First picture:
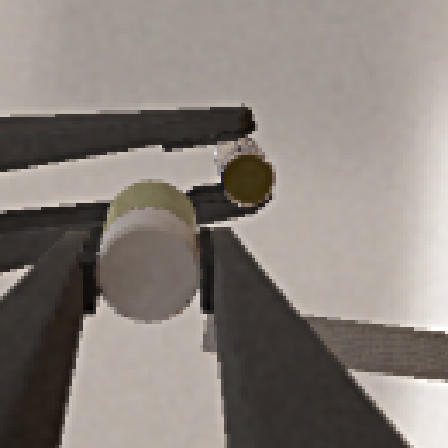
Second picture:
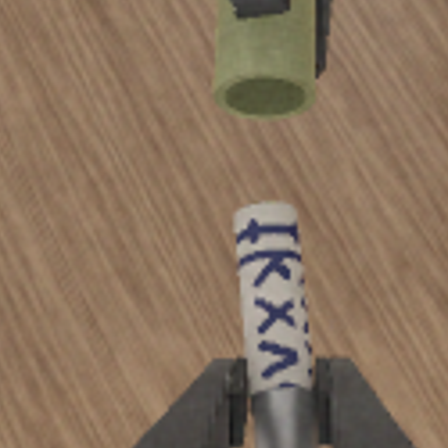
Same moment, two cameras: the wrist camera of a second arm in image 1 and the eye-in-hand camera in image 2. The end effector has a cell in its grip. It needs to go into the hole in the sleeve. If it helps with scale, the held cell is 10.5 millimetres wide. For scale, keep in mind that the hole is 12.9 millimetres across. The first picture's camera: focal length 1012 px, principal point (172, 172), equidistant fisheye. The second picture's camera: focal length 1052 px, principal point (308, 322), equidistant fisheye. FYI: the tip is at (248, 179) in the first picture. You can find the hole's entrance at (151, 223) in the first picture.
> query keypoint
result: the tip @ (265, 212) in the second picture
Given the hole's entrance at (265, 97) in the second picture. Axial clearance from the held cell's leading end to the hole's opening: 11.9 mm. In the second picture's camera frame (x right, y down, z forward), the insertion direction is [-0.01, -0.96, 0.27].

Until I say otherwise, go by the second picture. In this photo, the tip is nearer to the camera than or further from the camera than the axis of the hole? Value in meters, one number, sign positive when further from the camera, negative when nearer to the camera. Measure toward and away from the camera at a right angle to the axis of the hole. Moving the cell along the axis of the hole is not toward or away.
+0.0189
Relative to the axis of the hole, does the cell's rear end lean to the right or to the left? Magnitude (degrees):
5° right
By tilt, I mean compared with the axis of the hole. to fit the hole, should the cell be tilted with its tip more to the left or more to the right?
right
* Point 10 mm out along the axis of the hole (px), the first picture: (152, 209)
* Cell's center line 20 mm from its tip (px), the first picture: (242, 166)
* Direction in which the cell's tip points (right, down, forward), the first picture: [-0.01, 0.12, -0.99]
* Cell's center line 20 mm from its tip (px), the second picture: (276, 326)
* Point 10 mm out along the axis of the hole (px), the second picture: (264, 155)
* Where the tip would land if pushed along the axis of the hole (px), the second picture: (265, 149)
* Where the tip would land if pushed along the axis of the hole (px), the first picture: (253, 193)
